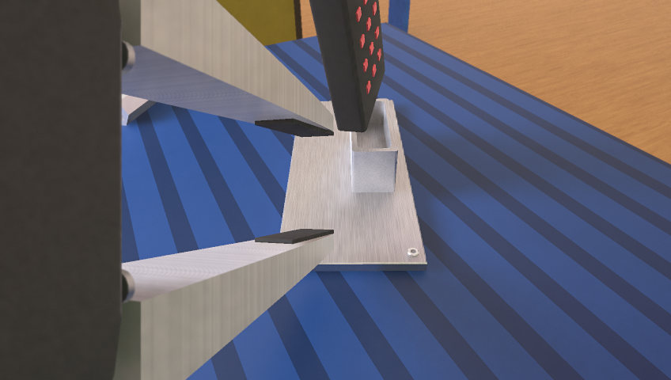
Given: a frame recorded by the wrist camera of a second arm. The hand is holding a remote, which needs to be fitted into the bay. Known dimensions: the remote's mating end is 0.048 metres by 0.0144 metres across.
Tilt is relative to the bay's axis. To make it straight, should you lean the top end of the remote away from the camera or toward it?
away
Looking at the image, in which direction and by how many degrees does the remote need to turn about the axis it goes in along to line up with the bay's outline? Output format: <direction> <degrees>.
counterclockwise 16
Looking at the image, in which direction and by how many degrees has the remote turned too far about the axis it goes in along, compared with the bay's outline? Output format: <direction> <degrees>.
clockwise 16
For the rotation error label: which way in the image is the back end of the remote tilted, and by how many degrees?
Left, 7°
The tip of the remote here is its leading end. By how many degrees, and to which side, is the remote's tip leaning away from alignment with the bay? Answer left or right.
7 degrees, right
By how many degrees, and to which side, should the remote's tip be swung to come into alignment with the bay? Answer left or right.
7 degrees, left
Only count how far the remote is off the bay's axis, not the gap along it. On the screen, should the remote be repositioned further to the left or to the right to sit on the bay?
It should be repositioned further to the right.
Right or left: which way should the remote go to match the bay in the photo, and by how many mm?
Right, 5.2 mm
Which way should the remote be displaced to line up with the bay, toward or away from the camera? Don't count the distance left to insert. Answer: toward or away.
away
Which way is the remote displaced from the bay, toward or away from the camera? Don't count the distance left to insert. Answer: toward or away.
toward
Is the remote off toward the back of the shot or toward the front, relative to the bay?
Toward the front
